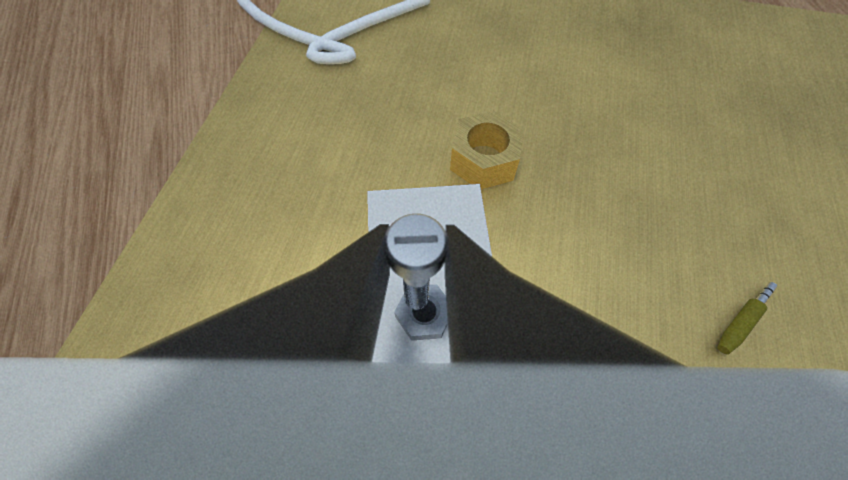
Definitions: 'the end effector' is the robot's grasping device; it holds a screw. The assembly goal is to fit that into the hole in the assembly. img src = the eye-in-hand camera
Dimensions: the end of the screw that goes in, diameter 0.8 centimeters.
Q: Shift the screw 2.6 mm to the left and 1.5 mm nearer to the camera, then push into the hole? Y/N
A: No. That move goes the wrong way. Tilt the screw's upper end 3 deg further from the camera, pivoting on its tip. Move the screw 2.6 mm to the right and 1.5 mm nearer to the camera. Then slide it straight in.

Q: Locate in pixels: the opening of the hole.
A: [424, 309]

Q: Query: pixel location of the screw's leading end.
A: [416, 298]

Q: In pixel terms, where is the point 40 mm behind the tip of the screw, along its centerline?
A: [416, 247]

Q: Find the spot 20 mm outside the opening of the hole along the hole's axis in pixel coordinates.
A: [424, 286]

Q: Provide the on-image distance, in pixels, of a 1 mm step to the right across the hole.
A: 2.9

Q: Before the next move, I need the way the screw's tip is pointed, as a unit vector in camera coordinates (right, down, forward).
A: [-0.01, 0.44, 0.90]

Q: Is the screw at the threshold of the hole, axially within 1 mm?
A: no

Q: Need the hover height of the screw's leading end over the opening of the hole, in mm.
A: 6.5 mm

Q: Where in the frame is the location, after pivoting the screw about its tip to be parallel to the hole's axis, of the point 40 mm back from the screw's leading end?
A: [414, 240]

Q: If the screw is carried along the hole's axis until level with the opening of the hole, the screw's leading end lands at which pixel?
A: [416, 305]

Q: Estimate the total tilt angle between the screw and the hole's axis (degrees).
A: 3 deg
